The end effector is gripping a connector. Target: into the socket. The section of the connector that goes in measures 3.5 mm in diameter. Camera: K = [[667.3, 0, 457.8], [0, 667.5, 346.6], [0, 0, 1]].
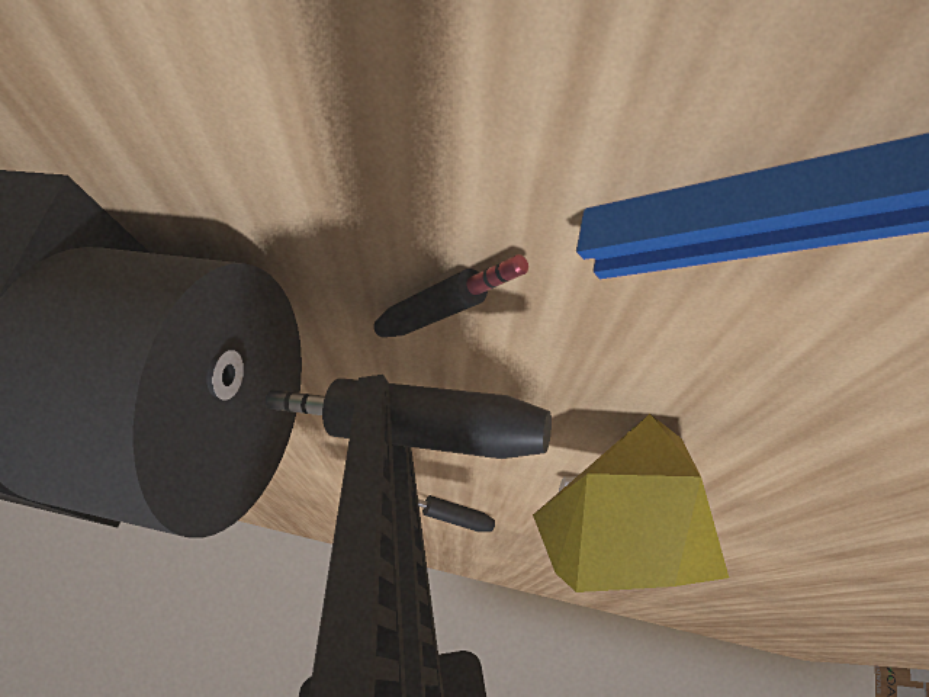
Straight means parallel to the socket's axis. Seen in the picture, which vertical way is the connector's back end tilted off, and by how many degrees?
Up, 2.5°
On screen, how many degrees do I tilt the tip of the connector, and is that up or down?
2.5°, up
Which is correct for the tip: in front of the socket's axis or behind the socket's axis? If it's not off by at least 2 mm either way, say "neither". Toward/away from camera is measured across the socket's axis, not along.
neither
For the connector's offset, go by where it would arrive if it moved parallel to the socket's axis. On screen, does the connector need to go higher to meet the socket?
Yes
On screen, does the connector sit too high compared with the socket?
No
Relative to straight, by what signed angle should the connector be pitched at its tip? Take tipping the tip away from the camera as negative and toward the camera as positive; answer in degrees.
+3.5°
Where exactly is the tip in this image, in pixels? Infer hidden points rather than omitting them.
(269, 399)
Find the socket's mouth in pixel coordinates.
(228, 375)
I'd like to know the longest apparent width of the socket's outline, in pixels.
23 px
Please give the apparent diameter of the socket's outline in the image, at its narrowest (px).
13 px
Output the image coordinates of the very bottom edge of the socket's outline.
(226, 386)
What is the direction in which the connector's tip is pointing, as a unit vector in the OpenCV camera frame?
[-0.95, -0.08, 0.31]
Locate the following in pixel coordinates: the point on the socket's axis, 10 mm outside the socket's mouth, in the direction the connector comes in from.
(276, 382)
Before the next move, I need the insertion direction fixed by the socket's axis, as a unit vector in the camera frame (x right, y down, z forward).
[-0.96, -0.13, 0.26]
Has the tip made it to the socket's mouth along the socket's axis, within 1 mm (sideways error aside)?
no
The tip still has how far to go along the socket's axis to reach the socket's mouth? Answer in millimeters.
9 mm
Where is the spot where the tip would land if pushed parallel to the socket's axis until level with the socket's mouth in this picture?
(227, 392)
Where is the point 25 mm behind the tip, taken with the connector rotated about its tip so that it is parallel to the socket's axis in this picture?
(396, 420)
